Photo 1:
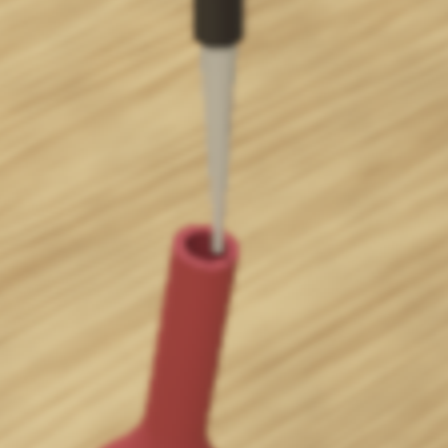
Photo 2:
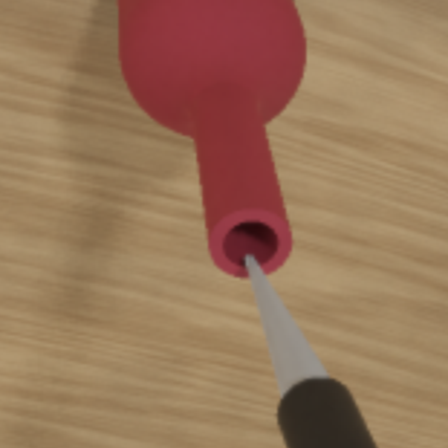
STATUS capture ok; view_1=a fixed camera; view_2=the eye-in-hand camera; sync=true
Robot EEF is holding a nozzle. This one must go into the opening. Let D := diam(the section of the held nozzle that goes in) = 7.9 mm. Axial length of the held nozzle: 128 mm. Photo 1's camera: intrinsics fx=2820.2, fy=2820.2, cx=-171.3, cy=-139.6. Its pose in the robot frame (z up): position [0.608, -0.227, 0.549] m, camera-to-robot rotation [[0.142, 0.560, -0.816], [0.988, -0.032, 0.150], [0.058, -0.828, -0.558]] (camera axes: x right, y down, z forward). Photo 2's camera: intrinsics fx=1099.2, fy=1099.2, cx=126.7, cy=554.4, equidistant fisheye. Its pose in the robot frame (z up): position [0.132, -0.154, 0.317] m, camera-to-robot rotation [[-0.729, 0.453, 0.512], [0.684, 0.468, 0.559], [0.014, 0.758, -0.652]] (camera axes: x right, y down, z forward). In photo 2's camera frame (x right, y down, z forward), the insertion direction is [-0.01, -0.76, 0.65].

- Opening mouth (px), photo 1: (206, 245)
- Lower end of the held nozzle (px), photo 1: (218, 250)
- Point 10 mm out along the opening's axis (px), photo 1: (212, 209)
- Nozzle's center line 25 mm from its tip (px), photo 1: (218, 146)
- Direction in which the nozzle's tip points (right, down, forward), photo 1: [0.06, 0.91, 0.42]
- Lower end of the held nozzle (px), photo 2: (249, 259)
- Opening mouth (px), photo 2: (250, 244)
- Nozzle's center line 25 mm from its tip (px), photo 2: (278, 324)
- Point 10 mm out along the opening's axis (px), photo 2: (256, 278)
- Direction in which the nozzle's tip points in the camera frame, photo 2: [-0.08, -0.62, 0.78]
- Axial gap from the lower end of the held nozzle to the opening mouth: 0 mm
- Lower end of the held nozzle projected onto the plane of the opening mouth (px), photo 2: (249, 258)
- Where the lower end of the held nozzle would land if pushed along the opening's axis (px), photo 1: (218, 251)
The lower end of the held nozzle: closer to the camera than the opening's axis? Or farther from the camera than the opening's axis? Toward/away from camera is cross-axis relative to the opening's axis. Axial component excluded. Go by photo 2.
Farther
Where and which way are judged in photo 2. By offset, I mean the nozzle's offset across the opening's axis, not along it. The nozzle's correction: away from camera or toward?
Toward the camera.
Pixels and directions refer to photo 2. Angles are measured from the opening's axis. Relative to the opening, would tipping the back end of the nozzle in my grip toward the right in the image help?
No
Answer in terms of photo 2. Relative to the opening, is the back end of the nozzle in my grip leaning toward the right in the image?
Yes
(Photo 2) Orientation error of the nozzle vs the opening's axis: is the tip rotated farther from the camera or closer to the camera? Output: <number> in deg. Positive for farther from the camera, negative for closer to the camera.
+10
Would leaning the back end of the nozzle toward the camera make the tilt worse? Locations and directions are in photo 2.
Yes
